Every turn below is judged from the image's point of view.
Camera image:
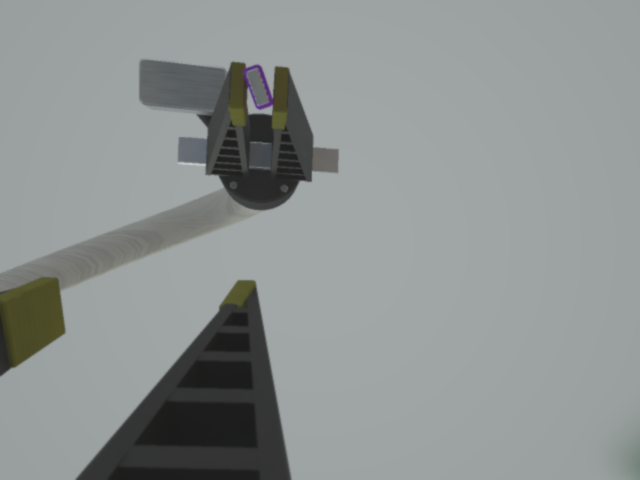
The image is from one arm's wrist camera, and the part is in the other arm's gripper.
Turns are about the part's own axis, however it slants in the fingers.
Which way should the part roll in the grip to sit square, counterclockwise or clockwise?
Clockwise
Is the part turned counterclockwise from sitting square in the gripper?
Yes
